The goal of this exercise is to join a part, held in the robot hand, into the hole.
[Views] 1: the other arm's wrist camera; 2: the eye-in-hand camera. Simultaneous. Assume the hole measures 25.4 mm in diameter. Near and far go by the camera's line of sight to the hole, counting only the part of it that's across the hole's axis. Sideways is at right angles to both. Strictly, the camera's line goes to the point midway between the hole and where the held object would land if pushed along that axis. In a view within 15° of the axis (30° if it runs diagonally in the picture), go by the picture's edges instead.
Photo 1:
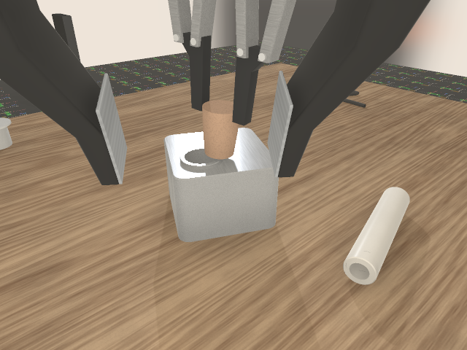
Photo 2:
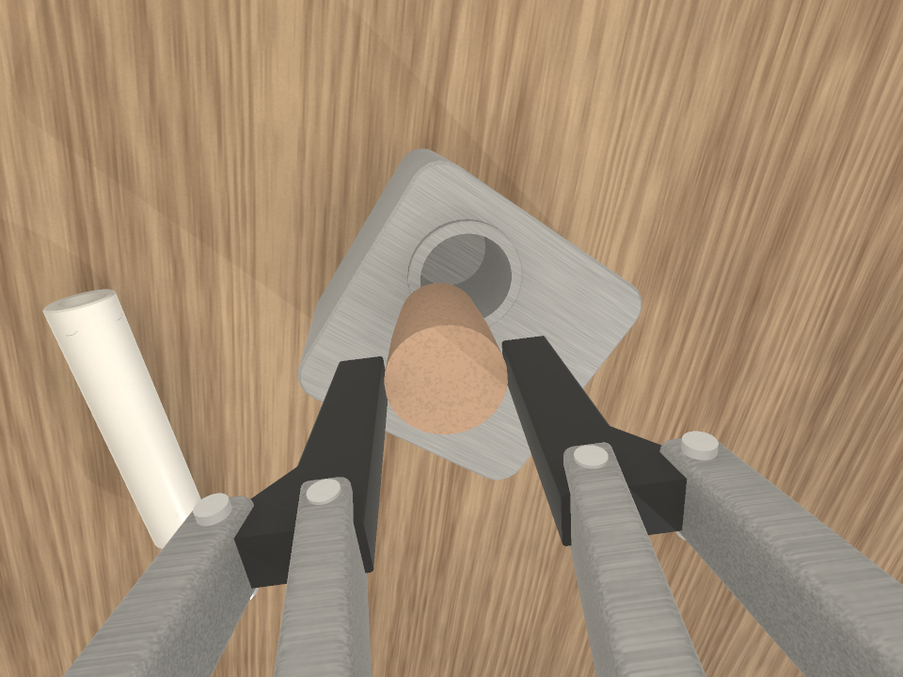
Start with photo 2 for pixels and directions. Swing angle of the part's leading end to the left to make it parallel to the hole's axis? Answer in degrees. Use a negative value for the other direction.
4
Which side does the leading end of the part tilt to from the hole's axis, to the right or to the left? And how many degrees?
4° right
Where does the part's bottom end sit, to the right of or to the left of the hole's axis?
Left
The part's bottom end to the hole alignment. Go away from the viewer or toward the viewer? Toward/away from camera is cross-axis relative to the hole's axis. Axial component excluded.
Toward
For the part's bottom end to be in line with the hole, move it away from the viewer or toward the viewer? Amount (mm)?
7 mm toward
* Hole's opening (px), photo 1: [201, 155]
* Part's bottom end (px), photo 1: [219, 152]
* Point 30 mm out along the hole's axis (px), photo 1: [199, 117]
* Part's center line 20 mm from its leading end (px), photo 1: [220, 127]
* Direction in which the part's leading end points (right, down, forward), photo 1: [-0.06, 0.85, 0.52]
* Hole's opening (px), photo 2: [466, 279]
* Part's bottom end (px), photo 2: [438, 320]
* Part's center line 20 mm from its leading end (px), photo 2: [442, 351]
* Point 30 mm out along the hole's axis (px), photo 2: [489, 318]
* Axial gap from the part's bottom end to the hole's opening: 2 mm
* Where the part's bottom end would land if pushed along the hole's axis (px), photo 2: [437, 317]
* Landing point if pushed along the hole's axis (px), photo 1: [219, 154]
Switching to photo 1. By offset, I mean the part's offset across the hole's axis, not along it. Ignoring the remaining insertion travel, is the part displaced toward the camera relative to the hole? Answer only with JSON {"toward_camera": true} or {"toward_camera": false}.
{"toward_camera": false}
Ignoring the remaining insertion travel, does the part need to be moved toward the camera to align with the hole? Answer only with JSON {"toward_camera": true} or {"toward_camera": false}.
{"toward_camera": true}
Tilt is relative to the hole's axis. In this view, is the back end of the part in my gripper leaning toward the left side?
No
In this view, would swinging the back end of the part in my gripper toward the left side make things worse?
No
